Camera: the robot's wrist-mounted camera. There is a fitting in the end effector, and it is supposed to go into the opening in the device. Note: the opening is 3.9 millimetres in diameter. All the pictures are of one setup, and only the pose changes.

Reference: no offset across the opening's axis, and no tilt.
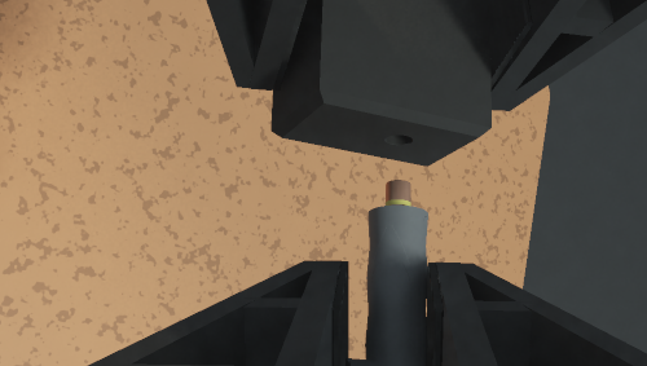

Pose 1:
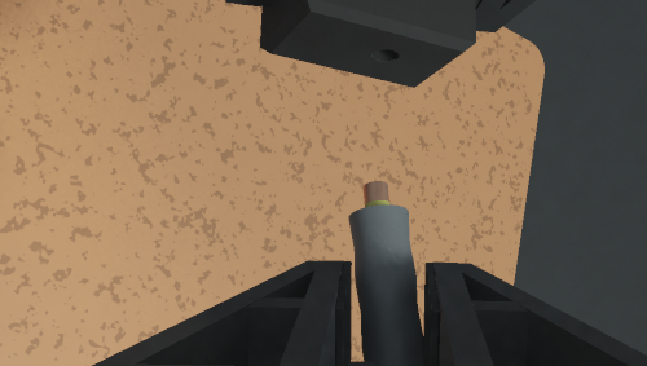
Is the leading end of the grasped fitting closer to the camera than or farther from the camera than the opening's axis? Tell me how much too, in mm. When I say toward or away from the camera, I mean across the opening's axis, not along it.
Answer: Farther, 1.5 mm
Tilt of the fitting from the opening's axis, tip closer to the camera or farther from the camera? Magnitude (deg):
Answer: Farther, 2 degrees

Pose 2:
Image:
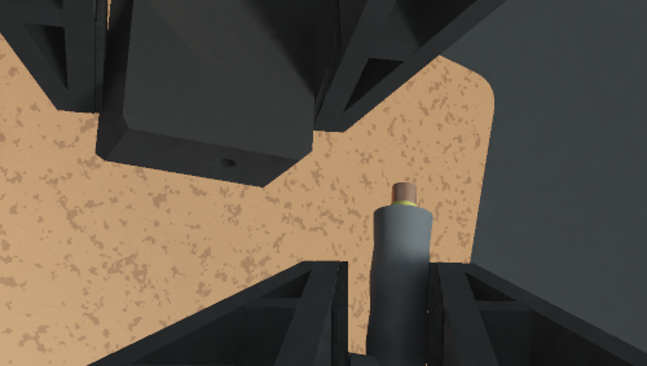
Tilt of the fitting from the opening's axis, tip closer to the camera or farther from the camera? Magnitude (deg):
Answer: Farther, 5 degrees

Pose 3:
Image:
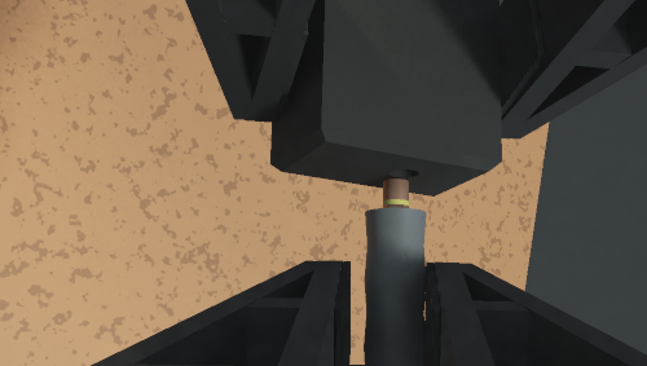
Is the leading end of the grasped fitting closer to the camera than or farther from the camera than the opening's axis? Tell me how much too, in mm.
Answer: Farther, 2.3 mm
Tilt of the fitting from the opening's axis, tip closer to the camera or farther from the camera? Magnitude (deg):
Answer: Closer, 6 degrees

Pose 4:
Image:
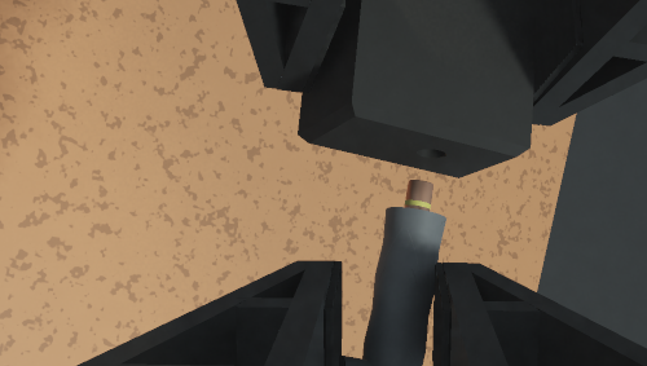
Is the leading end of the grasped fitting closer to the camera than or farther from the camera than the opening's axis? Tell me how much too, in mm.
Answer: Farther, 3.8 mm
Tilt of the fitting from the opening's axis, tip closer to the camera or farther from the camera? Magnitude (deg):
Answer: Closer, 4 degrees

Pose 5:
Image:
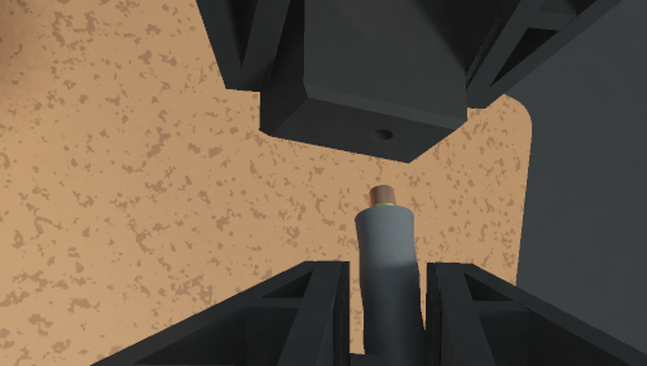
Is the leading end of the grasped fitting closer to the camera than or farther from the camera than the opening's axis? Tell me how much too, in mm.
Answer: Closer, 3.5 mm
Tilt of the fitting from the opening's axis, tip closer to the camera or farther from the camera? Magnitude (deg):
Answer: Farther, 7 degrees

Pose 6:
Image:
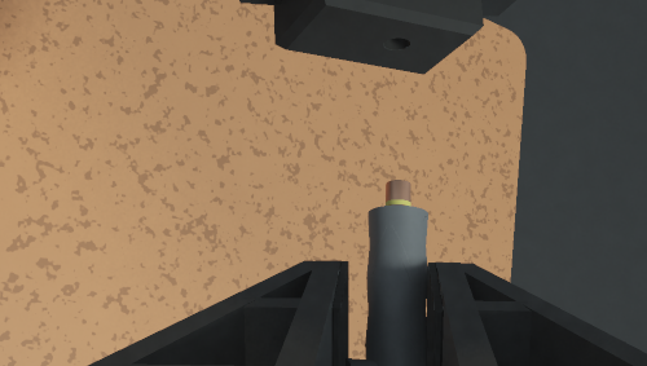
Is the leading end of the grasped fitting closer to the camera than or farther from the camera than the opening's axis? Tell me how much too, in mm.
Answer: Closer, 3.3 mm
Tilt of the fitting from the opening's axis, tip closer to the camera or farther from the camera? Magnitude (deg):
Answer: 0 degrees
